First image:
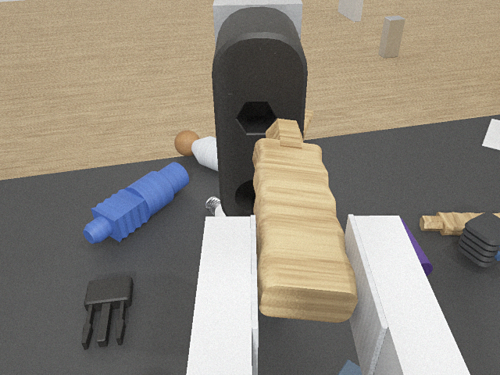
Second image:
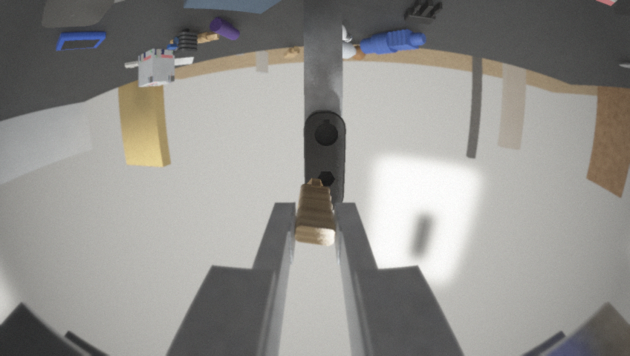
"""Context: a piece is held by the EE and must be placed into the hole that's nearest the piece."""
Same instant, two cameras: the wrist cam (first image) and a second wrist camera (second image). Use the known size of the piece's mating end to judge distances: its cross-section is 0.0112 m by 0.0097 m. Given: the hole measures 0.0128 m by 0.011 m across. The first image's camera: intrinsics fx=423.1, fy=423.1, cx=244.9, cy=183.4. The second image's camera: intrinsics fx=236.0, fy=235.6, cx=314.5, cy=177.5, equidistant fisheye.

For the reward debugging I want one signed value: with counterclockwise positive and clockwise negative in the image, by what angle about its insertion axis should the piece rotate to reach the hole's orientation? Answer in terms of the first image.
9°
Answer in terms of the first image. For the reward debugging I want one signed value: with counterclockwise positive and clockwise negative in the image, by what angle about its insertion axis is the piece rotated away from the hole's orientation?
-9°
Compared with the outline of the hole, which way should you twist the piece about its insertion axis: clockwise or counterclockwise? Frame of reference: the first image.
Twist it counterclockwise.
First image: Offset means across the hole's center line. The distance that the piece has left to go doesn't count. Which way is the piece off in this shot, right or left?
It's off to the right.
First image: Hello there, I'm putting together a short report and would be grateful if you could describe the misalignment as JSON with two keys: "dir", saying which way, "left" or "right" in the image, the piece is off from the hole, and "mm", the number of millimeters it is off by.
{"dir": "right", "mm": 8}
